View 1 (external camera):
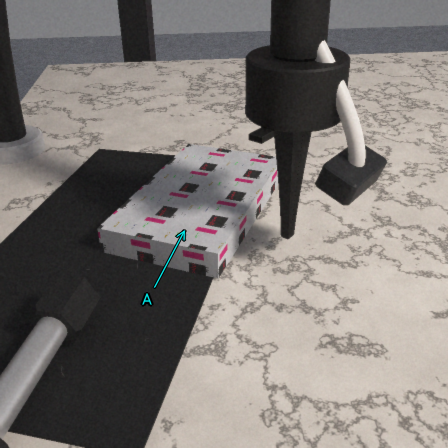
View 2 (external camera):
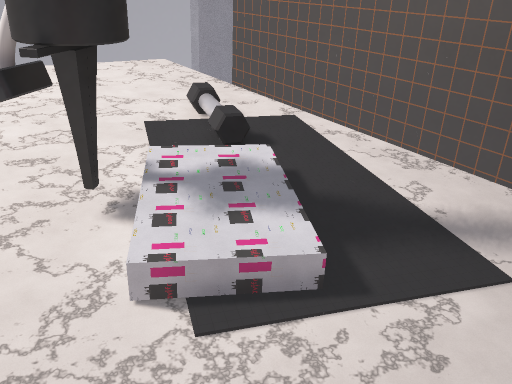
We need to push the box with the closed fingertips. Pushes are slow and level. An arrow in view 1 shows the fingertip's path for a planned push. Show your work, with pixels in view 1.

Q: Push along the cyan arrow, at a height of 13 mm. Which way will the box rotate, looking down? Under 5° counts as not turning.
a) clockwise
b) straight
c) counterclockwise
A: Center of mass: (200, 200)
Path: (154, 287) to (184, 231)
Looking along the push, its line passes 1 mm left of the center of mass.
That leaves almost no lever to turn it.
Answer: b
